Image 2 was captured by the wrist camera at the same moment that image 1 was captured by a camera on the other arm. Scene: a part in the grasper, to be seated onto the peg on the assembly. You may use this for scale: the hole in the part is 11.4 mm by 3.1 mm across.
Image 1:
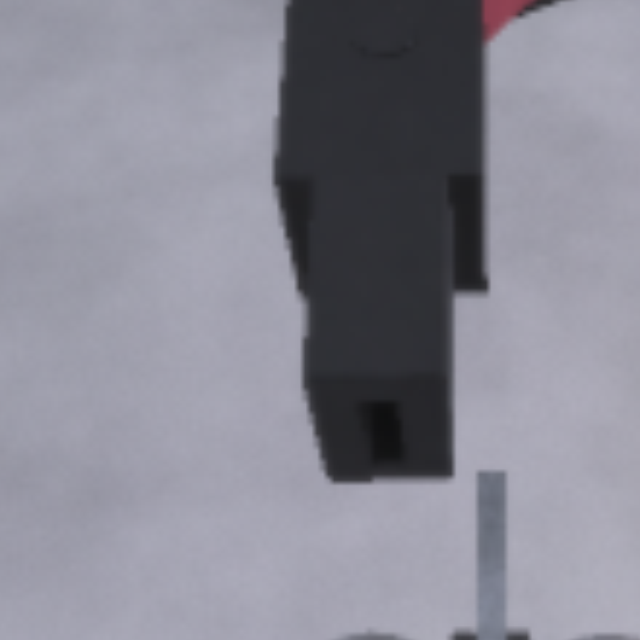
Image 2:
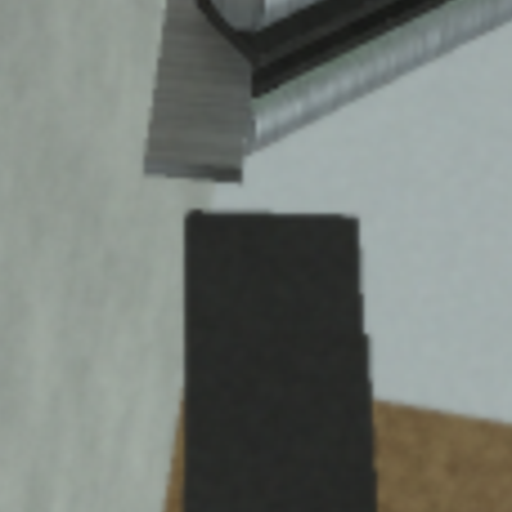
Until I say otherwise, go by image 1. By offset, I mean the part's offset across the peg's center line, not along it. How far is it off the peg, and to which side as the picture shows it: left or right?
9.0 mm to the left
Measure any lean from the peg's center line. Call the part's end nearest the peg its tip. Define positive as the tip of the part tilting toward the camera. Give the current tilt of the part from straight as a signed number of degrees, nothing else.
-5
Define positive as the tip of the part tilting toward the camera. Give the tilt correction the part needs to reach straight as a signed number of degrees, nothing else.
5
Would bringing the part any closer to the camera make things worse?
Yes
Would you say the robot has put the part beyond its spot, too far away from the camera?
No
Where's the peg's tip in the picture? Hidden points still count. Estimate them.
x=491, y=501
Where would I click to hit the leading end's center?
x=382, y=434
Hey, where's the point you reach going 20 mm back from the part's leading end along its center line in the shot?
x=387, y=223
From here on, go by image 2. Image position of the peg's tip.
x=193, y=171
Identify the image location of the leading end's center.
x=269, y=244
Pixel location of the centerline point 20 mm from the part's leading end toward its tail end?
x=272, y=391
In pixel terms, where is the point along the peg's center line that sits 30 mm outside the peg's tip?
x=165, y=401
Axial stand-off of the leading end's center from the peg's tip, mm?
1.3 mm
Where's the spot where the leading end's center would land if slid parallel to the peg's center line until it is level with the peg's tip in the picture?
x=270, y=235
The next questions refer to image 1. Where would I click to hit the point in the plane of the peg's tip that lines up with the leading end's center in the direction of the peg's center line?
x=381, y=448
